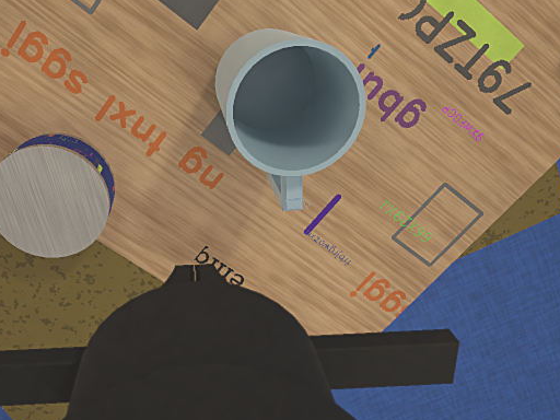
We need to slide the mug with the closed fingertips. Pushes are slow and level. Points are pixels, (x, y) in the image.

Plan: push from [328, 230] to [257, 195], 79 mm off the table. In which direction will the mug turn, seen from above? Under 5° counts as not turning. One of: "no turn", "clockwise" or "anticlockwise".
clockwise
